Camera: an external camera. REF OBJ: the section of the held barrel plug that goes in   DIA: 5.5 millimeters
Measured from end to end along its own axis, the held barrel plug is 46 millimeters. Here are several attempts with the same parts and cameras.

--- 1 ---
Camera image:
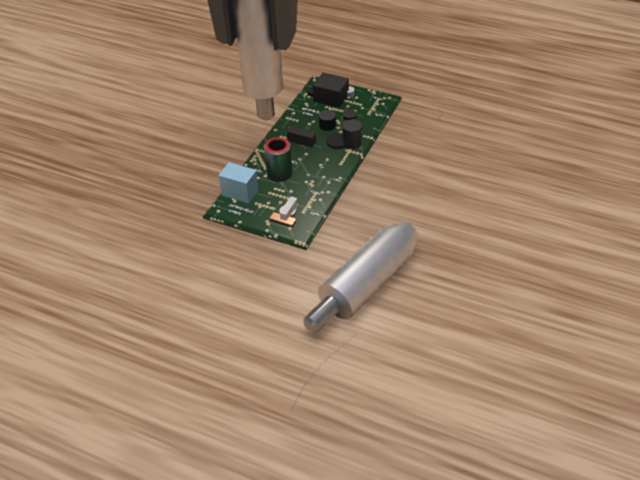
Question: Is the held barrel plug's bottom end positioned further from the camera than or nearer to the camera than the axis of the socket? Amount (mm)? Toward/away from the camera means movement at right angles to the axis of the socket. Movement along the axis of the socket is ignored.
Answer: 1 mm further
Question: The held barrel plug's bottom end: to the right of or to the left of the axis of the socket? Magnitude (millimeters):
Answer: 3 mm left
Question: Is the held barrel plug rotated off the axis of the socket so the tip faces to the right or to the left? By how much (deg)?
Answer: 0°
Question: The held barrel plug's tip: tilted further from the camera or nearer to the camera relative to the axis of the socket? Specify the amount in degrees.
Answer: 0°
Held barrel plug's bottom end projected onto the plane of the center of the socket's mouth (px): (268, 144)
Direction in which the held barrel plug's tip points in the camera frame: [0.03, 0.69, 0.72]

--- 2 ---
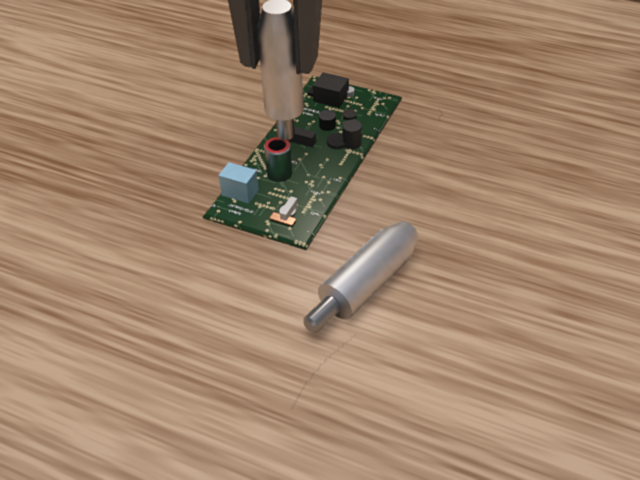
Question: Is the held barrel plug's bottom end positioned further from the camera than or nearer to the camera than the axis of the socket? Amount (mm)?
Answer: 1 mm further
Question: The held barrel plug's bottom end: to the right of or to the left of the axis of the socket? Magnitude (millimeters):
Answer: 3 mm right
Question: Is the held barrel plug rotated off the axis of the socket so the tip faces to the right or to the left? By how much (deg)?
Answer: 0°
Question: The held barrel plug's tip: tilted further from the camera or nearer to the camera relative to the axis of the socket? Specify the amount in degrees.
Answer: 0°
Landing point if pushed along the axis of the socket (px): (286, 142)
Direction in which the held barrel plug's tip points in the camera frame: [0.03, 0.70, 0.72]
